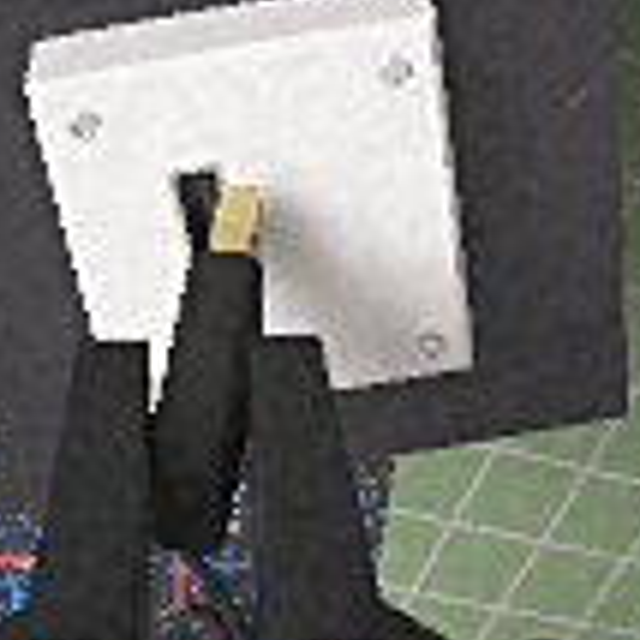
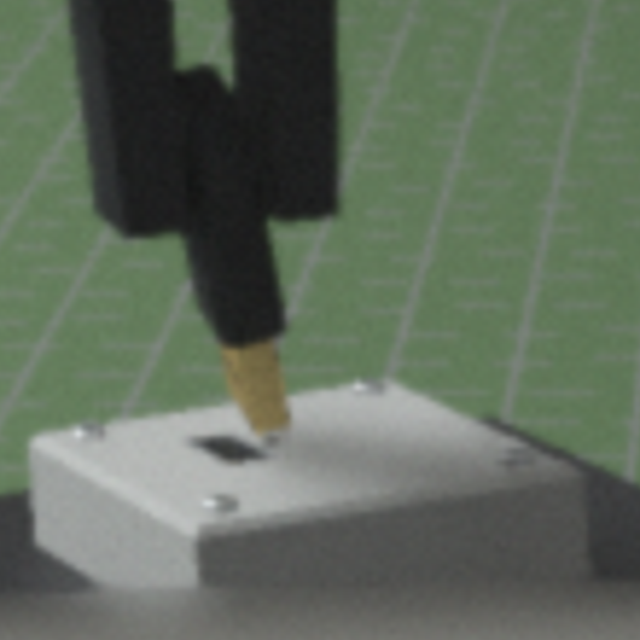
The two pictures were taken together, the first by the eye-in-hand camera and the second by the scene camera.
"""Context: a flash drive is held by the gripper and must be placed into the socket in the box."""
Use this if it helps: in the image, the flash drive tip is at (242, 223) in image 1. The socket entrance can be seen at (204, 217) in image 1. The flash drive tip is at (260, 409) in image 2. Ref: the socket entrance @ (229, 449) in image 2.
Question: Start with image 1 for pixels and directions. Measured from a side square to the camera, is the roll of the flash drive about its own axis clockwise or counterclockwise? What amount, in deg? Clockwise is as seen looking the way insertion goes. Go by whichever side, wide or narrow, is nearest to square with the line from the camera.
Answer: 8° counterclockwise
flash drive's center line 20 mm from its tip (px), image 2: (229, 255)
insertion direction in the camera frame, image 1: [-0.04, -0.53, 0.84]

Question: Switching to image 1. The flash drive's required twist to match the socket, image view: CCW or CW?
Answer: CCW

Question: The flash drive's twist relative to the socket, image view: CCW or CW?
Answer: CW
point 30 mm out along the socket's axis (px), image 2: (211, 192)
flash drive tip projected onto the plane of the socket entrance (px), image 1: (240, 206)

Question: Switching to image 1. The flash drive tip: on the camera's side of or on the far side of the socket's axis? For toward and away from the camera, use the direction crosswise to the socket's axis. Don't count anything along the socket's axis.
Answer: camera's side

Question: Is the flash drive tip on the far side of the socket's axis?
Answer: no

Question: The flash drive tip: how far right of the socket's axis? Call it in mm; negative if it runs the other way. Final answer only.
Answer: 4.4

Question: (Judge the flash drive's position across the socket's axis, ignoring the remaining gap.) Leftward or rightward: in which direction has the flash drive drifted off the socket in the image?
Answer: Rightward

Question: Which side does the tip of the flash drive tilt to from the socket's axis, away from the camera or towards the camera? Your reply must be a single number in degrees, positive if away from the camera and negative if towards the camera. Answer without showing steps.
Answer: -12

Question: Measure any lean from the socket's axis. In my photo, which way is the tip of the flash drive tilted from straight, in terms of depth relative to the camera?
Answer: Toward the camera

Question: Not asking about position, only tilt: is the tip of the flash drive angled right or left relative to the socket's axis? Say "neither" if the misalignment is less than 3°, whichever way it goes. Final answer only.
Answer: right

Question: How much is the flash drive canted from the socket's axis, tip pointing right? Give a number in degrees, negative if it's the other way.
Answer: 10
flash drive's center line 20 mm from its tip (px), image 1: (216, 352)
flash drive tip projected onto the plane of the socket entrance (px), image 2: (262, 442)
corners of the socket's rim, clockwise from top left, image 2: (188, 441), (227, 435), (270, 457), (230, 463)
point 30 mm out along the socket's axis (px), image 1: (208, 370)
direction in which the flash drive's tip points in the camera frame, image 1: [0.13, -0.70, 0.70]
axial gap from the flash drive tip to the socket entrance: 3.8 mm
